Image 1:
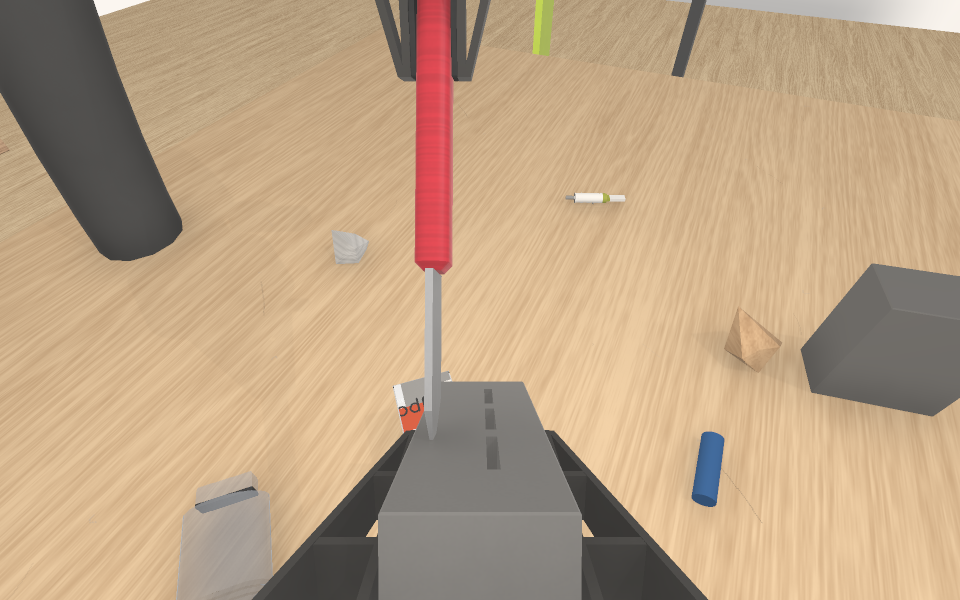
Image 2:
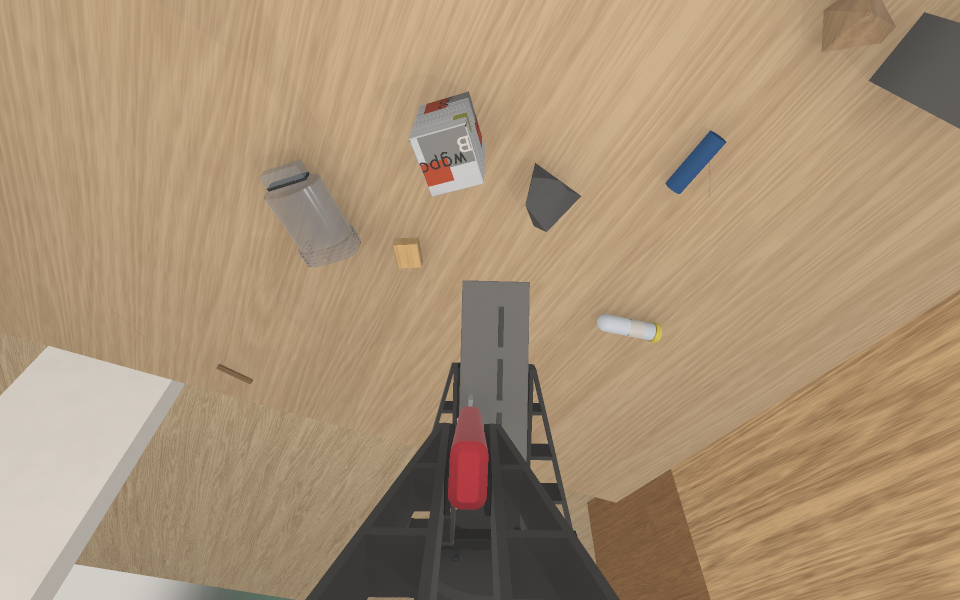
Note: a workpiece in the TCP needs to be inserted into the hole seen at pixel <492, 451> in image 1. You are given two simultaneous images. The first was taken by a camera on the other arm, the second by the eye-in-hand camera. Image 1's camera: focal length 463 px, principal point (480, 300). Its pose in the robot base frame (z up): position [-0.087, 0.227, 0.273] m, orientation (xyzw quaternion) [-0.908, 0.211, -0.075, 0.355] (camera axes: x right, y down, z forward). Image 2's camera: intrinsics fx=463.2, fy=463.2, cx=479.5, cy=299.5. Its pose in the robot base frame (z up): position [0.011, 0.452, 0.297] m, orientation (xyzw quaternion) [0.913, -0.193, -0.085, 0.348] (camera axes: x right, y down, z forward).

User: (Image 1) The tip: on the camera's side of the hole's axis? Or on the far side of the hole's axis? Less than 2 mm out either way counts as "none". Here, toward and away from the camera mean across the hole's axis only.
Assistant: Far side
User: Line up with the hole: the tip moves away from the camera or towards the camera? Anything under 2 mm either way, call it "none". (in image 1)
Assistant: Towards
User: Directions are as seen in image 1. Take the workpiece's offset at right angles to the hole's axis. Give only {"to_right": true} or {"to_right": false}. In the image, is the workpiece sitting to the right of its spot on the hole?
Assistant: {"to_right": false}
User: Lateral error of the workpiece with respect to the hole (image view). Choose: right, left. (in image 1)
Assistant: Left
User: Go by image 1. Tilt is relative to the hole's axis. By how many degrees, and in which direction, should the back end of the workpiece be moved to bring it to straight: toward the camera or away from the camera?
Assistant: 4.6°, toward the camera
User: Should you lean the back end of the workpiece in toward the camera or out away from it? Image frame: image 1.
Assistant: toward
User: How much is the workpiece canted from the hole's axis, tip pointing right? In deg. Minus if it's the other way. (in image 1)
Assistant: -0.3
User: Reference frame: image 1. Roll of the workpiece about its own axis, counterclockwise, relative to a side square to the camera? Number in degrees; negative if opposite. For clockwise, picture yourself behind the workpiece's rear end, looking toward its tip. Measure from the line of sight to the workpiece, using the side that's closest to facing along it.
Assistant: -6.9
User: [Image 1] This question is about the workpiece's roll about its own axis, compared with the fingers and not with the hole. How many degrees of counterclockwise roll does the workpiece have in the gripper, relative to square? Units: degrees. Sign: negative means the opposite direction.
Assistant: -1.2
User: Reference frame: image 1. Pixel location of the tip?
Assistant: (433, 436)
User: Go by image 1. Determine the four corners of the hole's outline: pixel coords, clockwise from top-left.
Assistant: (485, 436), (497, 436), (500, 469), (487, 469)
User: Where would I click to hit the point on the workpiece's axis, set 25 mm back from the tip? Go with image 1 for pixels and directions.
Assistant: (433, 333)
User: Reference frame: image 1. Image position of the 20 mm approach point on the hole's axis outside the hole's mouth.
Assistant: (492, 362)
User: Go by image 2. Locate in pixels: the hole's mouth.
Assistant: (498, 433)
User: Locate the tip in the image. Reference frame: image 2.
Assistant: (469, 413)
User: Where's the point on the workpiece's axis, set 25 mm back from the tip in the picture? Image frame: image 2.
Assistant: (469, 419)
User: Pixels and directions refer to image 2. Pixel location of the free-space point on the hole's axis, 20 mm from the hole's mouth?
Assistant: (501, 443)
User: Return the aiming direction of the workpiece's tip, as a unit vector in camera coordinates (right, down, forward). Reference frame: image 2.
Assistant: [-0.02, 0.14, 0.99]
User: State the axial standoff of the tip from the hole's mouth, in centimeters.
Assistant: 0.04
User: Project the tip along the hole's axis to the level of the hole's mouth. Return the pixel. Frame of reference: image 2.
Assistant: (469, 413)
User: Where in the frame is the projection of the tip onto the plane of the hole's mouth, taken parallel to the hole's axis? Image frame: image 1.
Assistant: (433, 437)
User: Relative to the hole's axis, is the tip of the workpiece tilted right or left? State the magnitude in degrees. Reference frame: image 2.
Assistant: 0.2° left
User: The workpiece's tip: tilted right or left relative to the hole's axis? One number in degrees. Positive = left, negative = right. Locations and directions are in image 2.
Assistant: 0.2
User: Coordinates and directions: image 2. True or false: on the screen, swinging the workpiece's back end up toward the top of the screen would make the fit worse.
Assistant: True
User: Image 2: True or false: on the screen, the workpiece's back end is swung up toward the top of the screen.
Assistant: True
